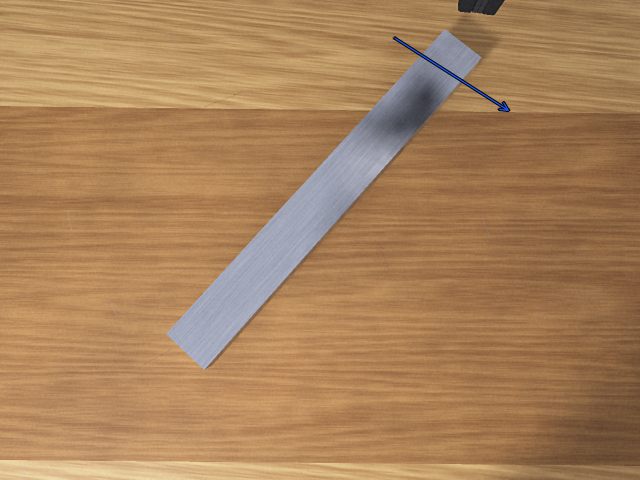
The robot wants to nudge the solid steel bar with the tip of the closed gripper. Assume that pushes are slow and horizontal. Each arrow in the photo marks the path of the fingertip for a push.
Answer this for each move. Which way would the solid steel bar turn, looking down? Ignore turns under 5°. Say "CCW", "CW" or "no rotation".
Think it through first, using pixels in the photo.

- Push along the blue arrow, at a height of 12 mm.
Center of mass: (332, 192)
Path: (394, 38) to (508, 110)
Looking along the push, its line passes 109 mm left of the center of mass.
Pushing on the left turns it clockwise.
Answer: CW
